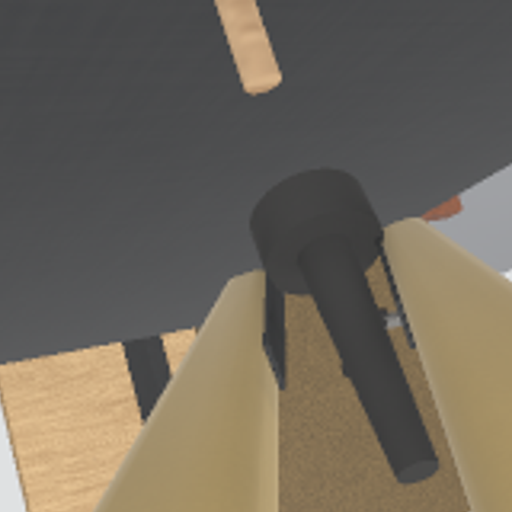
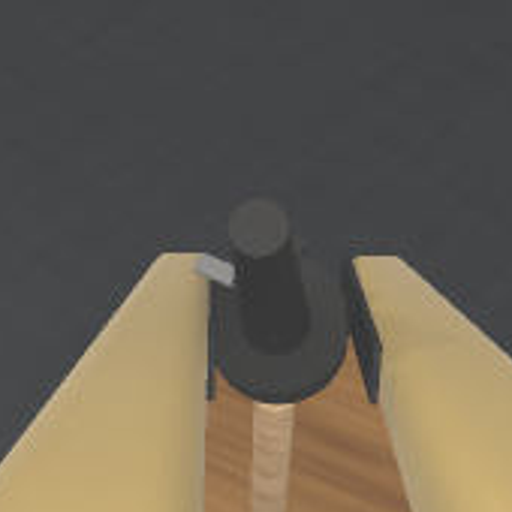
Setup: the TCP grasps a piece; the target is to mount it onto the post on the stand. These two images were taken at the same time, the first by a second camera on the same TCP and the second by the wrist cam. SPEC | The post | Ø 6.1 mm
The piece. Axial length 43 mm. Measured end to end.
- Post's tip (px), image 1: (262, 83)
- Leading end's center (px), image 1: (307, 212)
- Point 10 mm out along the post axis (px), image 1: (282, 138)
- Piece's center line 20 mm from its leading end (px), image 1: (352, 319)
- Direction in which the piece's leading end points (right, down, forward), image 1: [-0.26, -0.77, 0.59]
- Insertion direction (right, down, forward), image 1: [-0.29, -0.93, 0.24]
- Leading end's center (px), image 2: (278, 337)
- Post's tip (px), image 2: (274, 393)
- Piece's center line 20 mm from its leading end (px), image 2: (271, 296)
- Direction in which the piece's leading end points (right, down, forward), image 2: [0.13, 0.23, 0.97]
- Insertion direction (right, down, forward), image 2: [0.04, 0.57, 0.82]
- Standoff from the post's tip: 25.1 mm
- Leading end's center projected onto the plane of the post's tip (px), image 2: (272, 435)
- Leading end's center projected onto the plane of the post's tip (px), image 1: (255, 62)
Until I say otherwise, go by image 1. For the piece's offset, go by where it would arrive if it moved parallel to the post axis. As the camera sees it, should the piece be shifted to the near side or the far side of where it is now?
the far side
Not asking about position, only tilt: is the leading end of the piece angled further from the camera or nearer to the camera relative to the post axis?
Further
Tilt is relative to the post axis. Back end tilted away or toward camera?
toward
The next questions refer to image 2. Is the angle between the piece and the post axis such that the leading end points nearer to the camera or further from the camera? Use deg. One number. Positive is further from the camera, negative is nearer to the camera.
22
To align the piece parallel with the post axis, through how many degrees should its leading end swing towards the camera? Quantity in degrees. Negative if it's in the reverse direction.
22
